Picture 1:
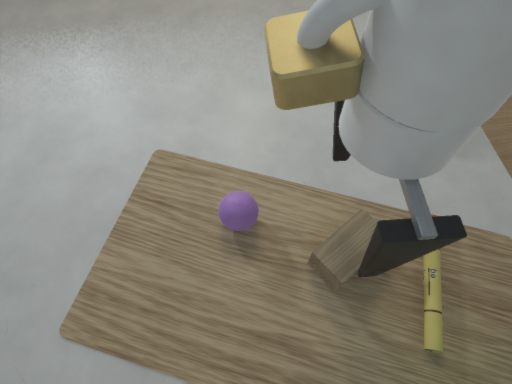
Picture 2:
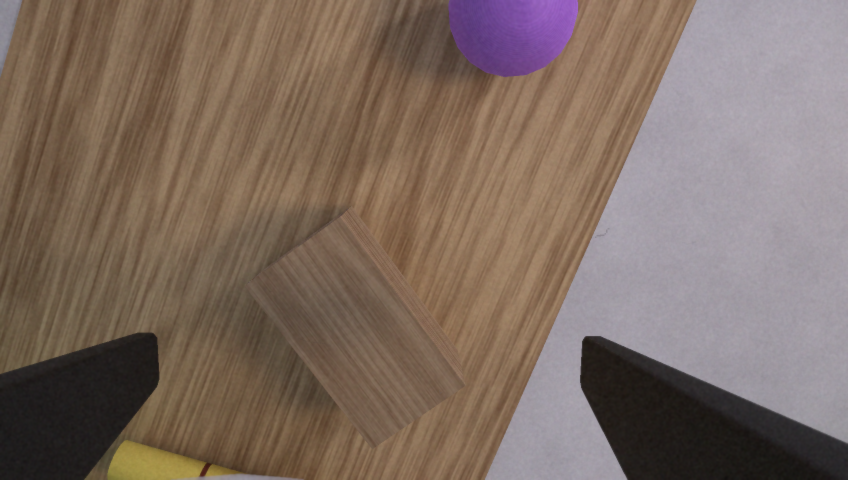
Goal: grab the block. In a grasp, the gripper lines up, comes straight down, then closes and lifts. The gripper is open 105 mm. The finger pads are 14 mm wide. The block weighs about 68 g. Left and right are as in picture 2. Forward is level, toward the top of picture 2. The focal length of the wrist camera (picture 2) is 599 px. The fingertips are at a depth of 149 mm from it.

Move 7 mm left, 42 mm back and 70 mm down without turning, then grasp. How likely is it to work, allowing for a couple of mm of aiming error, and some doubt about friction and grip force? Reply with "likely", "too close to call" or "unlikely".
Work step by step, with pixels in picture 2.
Open fingertips: (226, 401) and (506, 403)
Their height above the table: 25 mm
Way in: clear.
The fingers overlap it by 13 mm from their tips.
They meet a corner or a slope.
That's too steep for friction to hold.
Answer: unlikely

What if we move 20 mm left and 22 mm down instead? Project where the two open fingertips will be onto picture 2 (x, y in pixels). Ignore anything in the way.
(119, 332) and (490, 334)

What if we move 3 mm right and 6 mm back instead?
(171, 379) and (591, 382)

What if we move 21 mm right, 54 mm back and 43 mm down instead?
(288, 468) and (602, 469)

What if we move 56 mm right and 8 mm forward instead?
(385, 324) and (805, 328)

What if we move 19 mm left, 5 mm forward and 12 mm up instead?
(47, 358) and (512, 361)

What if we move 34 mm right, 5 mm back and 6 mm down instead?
(302, 366) and (703, 368)

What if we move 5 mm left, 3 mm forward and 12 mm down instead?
(157, 331) and (551, 334)
